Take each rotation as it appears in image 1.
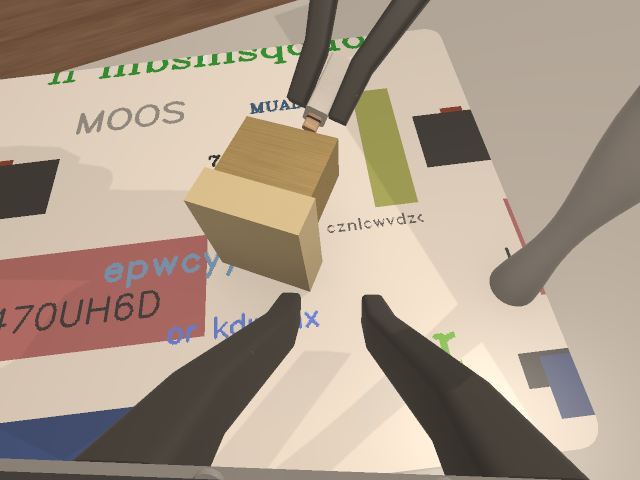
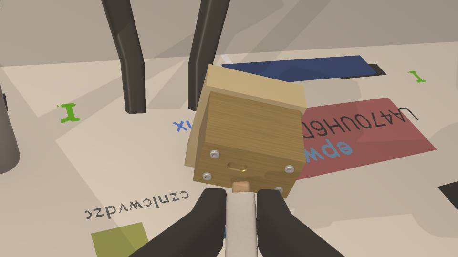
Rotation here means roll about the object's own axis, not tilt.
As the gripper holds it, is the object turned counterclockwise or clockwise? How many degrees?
Clockwise, 5°
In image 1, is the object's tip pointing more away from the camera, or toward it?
Toward
